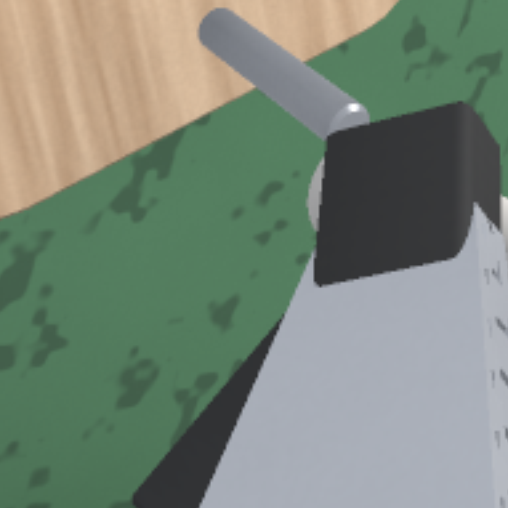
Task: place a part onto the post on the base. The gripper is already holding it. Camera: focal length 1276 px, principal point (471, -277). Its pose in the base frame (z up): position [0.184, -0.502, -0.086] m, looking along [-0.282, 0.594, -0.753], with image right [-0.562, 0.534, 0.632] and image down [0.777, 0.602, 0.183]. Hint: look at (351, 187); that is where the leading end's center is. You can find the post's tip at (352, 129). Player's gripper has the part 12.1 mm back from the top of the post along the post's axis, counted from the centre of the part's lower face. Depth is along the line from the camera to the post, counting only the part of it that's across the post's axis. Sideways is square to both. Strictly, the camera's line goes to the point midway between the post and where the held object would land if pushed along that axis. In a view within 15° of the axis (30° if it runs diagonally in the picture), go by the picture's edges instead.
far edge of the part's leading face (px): (383, 211)
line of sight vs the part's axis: 40.9°
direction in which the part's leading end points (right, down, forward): [-0.65, -0.04, 0.76]
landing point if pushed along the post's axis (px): (289, 137)
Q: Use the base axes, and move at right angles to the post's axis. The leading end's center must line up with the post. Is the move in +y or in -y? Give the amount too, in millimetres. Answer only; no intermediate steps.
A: +y, 7 mm
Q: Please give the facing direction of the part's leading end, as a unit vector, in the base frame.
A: [0.12, 0.08, -0.99]
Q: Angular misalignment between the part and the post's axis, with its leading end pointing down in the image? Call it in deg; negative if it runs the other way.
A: 6.9
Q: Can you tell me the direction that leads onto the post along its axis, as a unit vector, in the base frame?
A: [0.00, 0.00, -1.00]
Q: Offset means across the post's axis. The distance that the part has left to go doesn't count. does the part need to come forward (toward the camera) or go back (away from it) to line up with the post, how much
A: back, 7 mm
